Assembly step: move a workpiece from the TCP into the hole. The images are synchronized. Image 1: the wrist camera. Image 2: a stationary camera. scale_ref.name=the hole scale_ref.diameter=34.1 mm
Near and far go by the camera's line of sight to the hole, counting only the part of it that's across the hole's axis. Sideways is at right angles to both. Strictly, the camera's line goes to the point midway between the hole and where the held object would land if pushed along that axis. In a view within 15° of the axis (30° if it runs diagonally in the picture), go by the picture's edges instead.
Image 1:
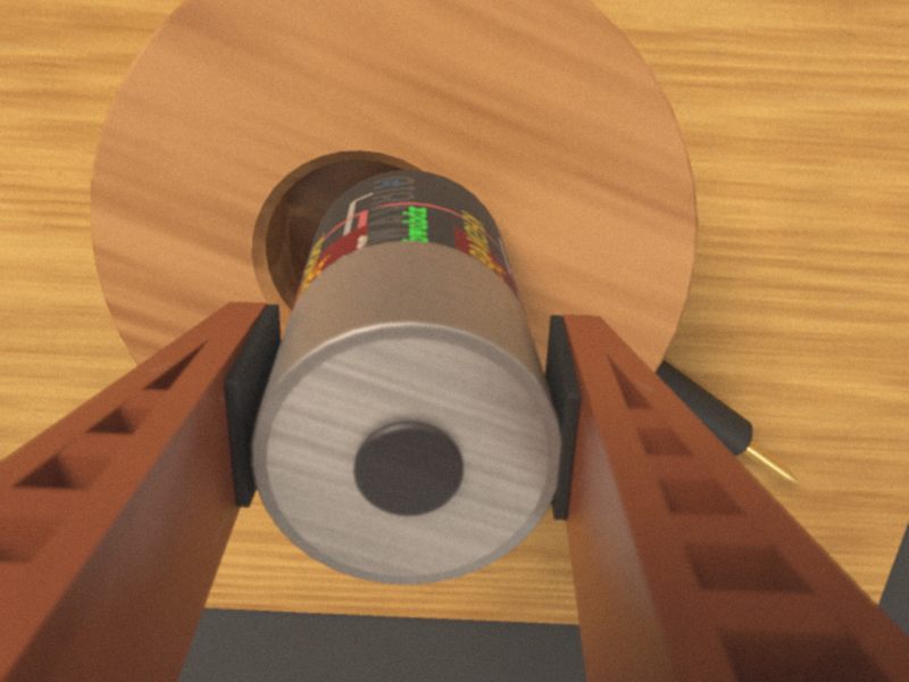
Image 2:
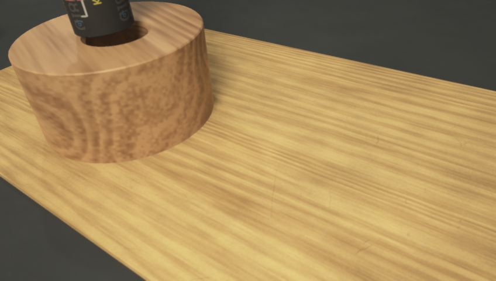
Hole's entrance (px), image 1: (362, 260)
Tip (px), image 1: (408, 264)
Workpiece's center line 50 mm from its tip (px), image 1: (408, 413)
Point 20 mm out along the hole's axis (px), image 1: (349, 305)
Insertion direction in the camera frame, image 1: [-0.01, -0.43, 0.90]
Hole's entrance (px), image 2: (116, 32)
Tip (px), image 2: (105, 26)
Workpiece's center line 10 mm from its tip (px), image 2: (99, 8)
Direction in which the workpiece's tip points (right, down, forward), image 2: [0.10, 0.82, 0.57]
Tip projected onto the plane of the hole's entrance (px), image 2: (106, 30)
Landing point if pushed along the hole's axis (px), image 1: (409, 260)

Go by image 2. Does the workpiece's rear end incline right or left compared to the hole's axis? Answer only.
Left

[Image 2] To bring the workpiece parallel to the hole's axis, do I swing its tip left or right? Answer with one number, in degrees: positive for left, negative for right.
+1.5

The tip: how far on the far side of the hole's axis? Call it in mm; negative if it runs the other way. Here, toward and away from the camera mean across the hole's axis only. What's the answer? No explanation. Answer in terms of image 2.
+7

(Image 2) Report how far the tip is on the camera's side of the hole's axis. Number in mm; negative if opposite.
-7

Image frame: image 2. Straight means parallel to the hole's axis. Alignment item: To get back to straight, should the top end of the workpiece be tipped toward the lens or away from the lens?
The top end should be tipped 2.0° toward the lens.

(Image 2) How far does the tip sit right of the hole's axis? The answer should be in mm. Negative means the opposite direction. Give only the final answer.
-5

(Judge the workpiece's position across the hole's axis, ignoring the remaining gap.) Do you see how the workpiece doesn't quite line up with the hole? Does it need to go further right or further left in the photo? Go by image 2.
It needs to go further right.

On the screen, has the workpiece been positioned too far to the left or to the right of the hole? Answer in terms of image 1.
It has been positioned too far to the right.

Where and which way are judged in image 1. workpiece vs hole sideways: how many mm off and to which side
8 mm, right
